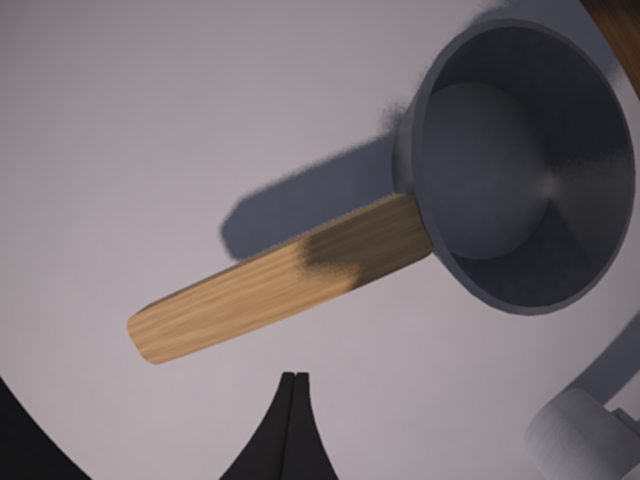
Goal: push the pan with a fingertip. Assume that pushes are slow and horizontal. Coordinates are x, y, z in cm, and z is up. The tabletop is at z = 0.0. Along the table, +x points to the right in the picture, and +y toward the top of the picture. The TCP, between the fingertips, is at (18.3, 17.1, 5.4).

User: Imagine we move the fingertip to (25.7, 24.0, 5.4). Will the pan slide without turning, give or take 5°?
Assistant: Yes

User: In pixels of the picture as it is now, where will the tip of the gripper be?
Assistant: (504, 201)

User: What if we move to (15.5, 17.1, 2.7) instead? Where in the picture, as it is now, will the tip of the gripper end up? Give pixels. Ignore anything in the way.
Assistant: (238, 348)

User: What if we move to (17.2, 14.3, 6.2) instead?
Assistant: (267, 448)

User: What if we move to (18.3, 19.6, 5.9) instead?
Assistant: (293, 332)

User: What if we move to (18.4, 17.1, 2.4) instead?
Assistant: (301, 348)
